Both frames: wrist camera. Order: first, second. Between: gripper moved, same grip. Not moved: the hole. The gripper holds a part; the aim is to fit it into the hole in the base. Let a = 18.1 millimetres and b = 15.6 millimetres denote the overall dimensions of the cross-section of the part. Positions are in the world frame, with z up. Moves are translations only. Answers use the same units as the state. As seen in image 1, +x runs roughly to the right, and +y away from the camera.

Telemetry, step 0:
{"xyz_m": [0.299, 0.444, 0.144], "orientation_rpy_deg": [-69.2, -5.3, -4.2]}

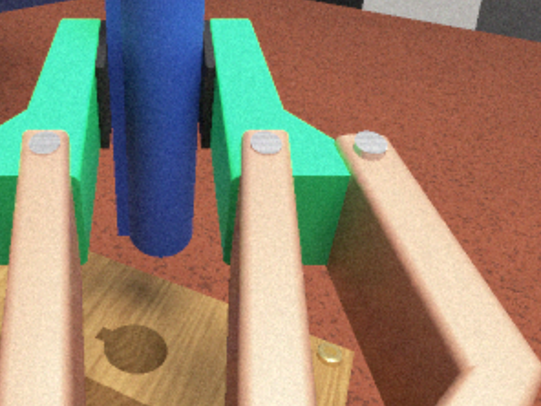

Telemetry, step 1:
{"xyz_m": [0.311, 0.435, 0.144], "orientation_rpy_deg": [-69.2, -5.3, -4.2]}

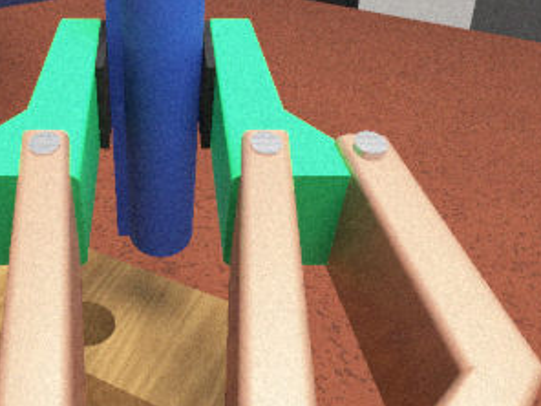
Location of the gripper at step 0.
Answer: [0.299, 0.444, 0.144]
